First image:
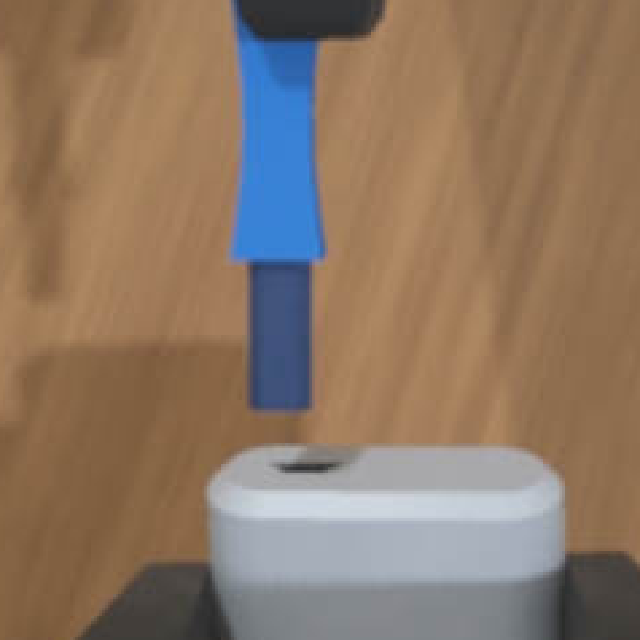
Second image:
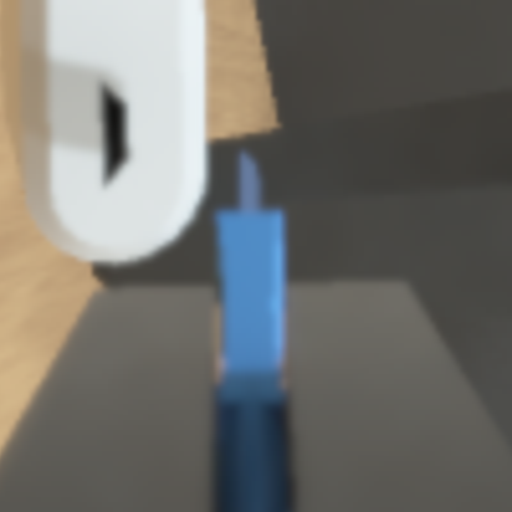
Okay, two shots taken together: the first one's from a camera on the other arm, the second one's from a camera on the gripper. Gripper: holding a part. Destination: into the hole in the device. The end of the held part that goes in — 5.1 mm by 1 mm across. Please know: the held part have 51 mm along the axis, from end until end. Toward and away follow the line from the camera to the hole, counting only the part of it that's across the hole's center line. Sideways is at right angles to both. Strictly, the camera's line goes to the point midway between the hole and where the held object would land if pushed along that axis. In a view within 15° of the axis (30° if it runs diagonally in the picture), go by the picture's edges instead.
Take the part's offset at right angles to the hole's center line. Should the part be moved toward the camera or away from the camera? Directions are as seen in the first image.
away from the camera

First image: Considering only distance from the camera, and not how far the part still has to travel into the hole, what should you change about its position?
Move it farther from the camera

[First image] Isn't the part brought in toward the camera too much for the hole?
Yes

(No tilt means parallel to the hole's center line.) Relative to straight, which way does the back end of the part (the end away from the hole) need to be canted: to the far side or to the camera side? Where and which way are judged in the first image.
Camera side

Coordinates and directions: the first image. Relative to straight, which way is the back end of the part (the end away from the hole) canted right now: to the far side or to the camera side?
Far side

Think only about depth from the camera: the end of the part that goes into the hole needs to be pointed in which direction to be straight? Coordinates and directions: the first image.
Away from the camera

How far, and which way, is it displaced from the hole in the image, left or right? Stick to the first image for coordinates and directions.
1.9 mm left

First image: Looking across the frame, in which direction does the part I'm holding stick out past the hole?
To the left.

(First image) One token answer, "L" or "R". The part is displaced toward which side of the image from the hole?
L

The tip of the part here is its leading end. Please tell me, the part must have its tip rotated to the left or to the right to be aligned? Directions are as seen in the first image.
To the right.

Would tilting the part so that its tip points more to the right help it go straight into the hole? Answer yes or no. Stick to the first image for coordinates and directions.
yes

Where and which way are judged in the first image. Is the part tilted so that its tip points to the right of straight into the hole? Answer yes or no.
no
